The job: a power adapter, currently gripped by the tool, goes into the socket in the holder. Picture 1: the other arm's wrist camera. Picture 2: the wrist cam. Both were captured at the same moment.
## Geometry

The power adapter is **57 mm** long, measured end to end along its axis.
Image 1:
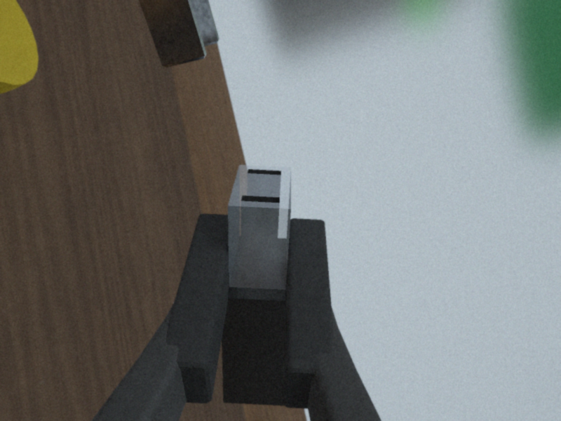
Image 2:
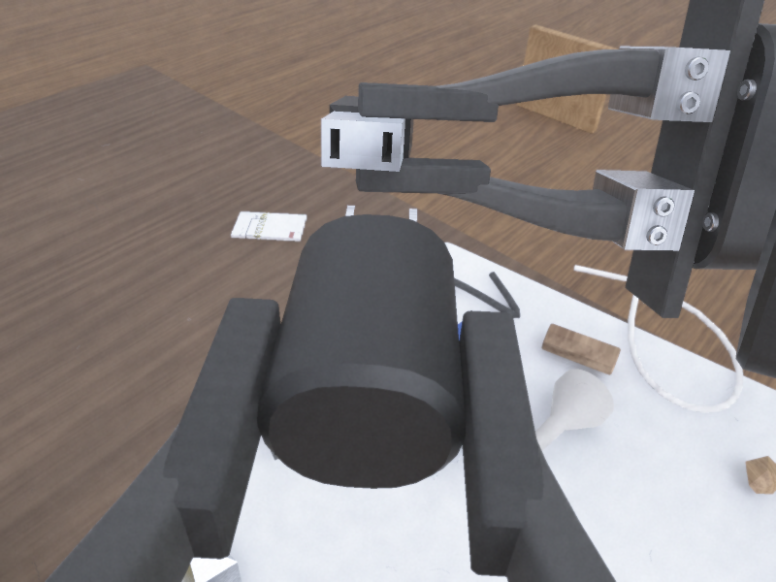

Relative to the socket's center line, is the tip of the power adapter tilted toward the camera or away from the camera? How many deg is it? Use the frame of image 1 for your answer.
0°
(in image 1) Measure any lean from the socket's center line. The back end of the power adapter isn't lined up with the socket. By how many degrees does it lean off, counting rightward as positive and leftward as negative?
-16°
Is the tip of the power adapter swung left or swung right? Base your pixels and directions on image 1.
It's swung right.
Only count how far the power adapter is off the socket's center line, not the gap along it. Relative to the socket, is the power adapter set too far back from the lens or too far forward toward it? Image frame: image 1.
Too far forward toward the lens, 6.3 mm.
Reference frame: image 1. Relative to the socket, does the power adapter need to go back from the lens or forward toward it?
Back from the lens, 6.3 mm.
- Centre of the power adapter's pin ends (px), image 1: [194, 54]
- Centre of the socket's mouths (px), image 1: [262, 184]
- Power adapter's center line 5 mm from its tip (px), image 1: [183, 19]
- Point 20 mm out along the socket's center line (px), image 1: [265, 82]
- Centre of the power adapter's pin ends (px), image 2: [381, 219]
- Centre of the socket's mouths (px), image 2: [360, 145]
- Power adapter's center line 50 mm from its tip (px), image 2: [363, 403]
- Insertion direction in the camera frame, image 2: [0.07, -0.38, 0.92]
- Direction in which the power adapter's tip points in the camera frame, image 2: [0.04, -0.62, 0.79]
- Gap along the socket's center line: 25.2 mm
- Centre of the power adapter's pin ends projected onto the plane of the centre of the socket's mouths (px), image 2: [390, 192]
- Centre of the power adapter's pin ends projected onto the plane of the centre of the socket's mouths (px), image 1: [200, 199]
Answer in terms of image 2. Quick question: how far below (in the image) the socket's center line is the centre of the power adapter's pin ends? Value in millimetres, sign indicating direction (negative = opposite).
11.3
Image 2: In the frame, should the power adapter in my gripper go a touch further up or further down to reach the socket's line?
up
